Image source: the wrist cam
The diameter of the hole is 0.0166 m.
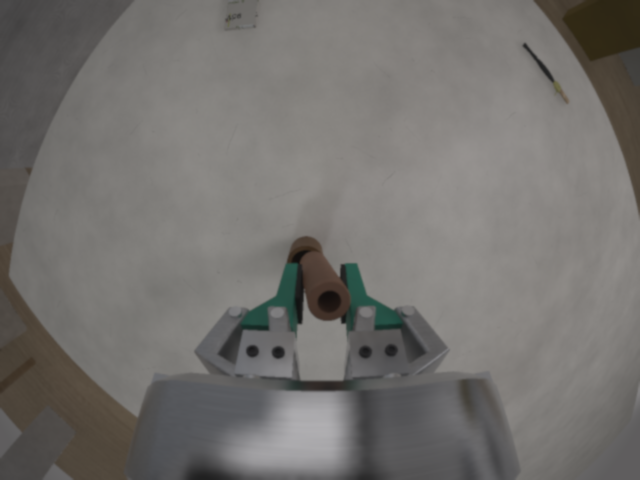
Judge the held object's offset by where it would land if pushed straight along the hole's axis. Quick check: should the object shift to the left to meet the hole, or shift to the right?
It should shift to the left.

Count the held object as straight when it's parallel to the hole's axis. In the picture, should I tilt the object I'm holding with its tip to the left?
No

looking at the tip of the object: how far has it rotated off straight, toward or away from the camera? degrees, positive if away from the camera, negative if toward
+4°

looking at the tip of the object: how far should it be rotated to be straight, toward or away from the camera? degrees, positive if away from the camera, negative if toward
-4°

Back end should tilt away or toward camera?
away

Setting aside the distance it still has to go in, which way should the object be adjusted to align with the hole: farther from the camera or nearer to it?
Farther

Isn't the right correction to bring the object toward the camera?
No

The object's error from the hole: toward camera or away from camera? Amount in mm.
Toward camera, 2.1 mm.
